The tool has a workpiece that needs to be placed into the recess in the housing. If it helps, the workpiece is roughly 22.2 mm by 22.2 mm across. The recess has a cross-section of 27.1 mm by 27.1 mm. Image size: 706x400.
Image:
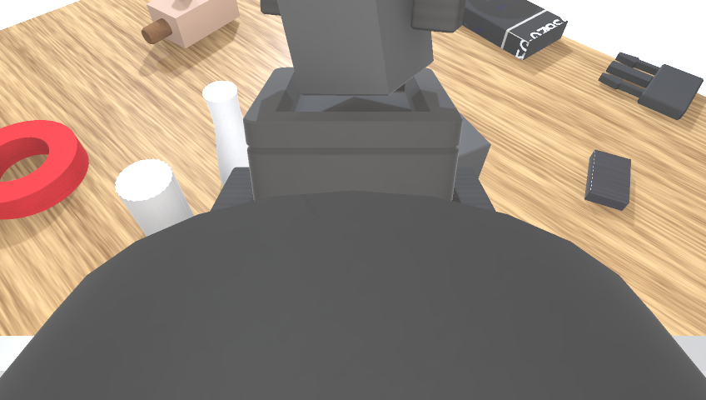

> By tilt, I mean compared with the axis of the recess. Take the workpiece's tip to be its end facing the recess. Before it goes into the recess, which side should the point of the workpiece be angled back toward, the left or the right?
It should be angled back toward the left.
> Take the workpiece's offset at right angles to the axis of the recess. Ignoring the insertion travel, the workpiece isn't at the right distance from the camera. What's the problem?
It's too close to the camera.
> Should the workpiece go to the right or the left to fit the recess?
It should go to the left.
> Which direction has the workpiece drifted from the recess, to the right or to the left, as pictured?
It has drifted to the right.
